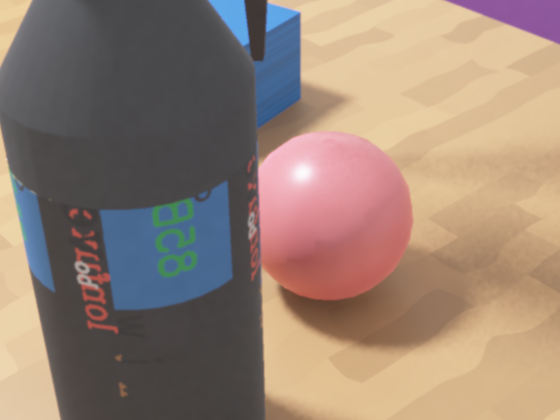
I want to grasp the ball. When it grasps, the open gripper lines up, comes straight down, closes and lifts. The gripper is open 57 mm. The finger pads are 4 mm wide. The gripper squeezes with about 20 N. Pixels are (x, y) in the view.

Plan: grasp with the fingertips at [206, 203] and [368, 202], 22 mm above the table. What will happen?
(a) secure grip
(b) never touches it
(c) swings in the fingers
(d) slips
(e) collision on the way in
e
